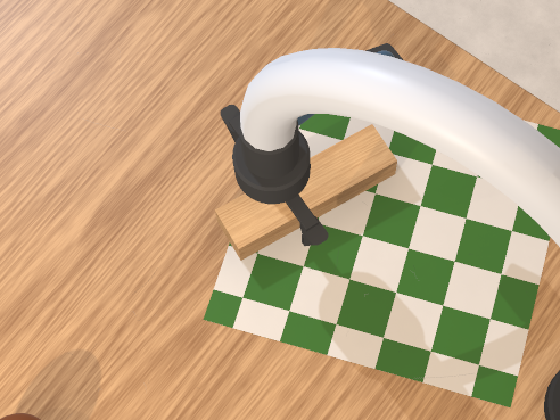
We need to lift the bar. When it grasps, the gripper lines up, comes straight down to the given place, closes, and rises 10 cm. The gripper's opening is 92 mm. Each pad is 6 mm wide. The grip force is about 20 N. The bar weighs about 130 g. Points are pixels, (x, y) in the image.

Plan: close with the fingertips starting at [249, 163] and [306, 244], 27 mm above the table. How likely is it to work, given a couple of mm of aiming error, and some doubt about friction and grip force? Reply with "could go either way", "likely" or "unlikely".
likely
